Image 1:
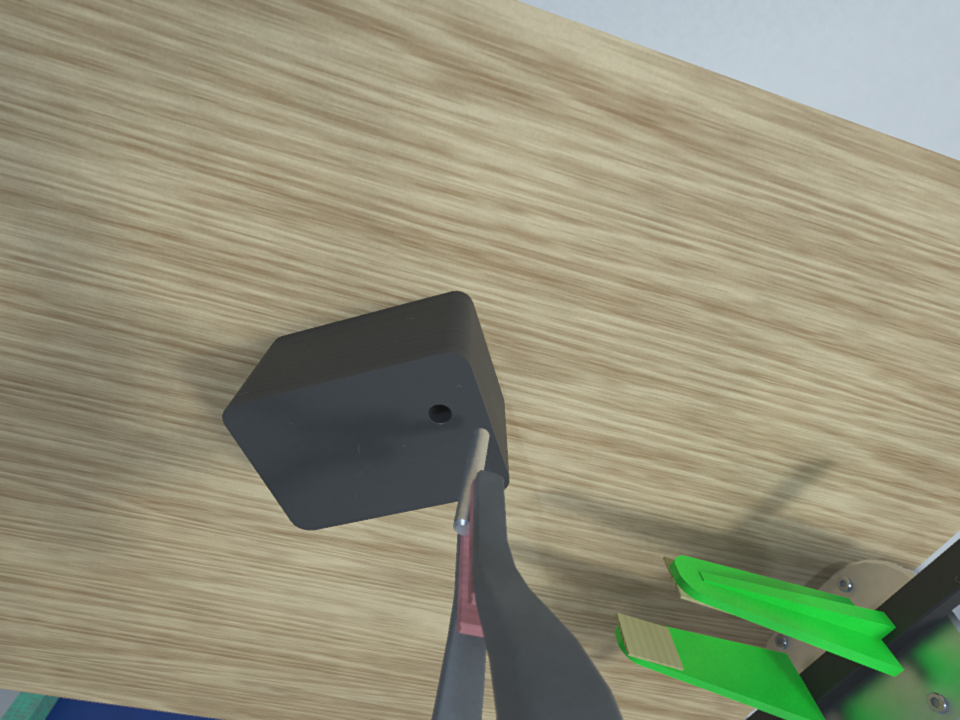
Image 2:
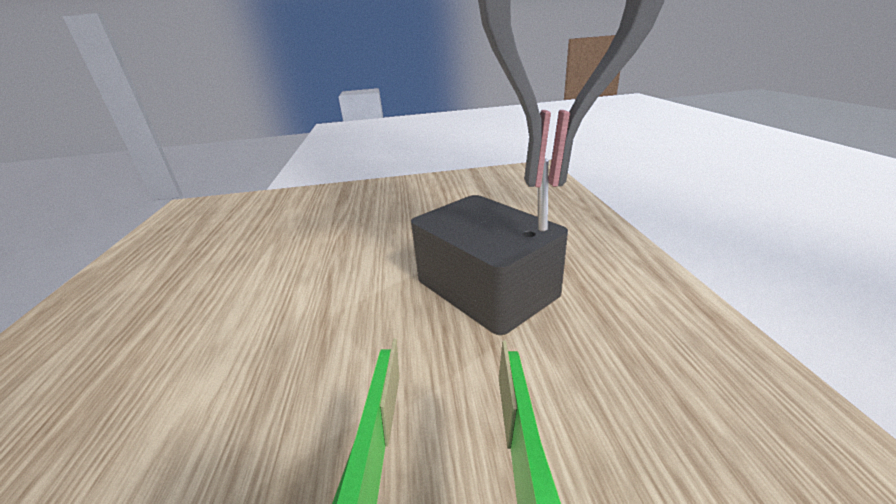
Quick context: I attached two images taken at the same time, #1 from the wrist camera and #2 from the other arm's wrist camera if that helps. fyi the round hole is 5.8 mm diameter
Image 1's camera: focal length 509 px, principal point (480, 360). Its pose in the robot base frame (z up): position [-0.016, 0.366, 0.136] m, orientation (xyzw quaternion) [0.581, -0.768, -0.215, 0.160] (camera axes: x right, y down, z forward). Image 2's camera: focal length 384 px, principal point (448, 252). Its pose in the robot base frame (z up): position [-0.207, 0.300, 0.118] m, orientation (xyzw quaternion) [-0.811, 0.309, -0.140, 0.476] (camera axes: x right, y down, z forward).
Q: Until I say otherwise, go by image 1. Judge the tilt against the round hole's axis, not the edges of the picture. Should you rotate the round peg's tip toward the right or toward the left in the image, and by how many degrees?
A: Toward the left, 6.5°

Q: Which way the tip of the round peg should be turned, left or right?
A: It should be turned to the left.

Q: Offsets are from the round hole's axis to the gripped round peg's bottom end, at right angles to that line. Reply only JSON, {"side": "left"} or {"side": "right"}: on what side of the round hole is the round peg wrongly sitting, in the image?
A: {"side": "right"}

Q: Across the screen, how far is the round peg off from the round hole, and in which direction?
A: 10.2 mm to the right

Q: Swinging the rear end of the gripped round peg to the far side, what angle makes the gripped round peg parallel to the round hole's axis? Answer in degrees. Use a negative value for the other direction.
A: +1.2
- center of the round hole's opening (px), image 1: (439, 414)
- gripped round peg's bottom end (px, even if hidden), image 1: (480, 433)
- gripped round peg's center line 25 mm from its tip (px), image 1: (466, 512)
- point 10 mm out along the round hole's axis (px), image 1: (436, 440)
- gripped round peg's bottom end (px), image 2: (542, 230)
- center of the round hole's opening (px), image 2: (529, 233)
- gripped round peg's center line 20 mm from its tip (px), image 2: (543, 182)
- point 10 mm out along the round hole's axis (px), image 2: (529, 213)
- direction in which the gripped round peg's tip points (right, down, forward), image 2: [0.09, 0.91, 0.41]
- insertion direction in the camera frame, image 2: [0.07, 0.86, 0.51]
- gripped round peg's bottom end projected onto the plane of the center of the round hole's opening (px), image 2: (541, 244)
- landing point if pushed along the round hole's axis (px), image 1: (481, 416)

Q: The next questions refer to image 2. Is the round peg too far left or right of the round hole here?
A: right

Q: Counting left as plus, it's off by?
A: -5.5 mm

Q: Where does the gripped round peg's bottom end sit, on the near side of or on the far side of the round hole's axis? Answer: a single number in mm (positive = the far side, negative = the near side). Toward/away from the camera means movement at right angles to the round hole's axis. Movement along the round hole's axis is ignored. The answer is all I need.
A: -8.6

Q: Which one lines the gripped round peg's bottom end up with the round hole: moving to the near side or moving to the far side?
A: far side
